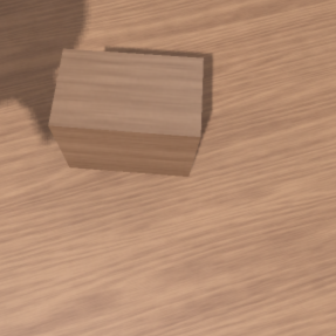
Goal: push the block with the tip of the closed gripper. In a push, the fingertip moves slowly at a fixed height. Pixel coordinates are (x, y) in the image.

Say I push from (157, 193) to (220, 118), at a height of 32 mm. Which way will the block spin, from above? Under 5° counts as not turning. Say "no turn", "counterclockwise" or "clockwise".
counterclockwise
